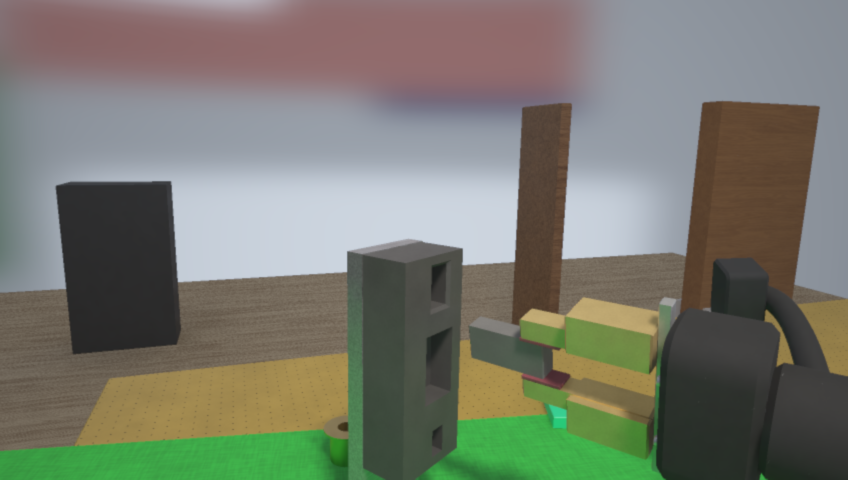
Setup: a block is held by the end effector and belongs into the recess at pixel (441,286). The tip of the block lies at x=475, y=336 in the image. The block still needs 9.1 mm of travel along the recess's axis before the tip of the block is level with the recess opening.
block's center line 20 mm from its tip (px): x=502, y=344
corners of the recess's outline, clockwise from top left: x=433, y=268, x=449, y=263, x=448, y=304, x=432, y=310
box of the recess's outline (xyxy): [432, 263, 449, 310]
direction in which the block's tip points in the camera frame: [-0.79, -0.12, 0.60]
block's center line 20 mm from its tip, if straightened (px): x=502, y=344
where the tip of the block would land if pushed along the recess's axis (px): x=462, y=333
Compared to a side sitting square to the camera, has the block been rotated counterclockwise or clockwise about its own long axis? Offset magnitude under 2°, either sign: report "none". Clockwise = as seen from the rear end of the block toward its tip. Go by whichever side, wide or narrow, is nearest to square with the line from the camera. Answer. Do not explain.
counterclockwise
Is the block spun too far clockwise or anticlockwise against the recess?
anticlockwise
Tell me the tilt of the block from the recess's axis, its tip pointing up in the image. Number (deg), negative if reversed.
0
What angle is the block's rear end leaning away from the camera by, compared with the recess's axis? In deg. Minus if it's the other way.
0
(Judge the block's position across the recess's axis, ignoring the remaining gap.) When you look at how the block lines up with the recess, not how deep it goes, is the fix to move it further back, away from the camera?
No
